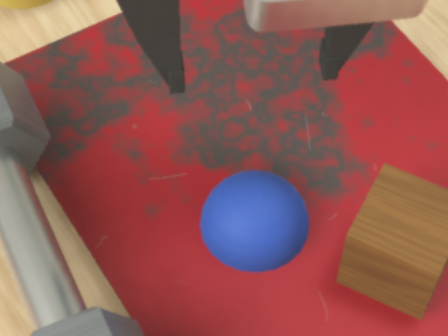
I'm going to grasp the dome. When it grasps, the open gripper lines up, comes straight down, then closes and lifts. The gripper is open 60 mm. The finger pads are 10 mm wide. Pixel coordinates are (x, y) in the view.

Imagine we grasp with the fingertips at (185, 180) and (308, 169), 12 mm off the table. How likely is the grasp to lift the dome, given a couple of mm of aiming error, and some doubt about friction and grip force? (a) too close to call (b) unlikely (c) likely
b
